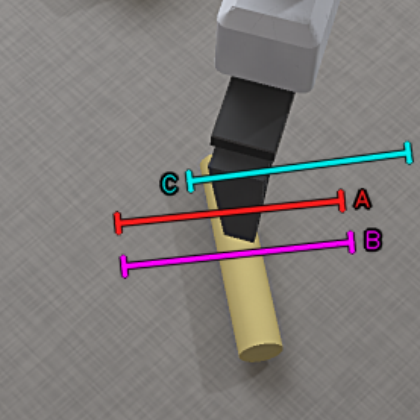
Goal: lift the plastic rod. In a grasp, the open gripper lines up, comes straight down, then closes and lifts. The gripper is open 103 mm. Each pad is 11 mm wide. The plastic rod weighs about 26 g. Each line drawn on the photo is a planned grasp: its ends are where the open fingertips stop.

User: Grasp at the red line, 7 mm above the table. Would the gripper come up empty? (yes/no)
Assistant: no
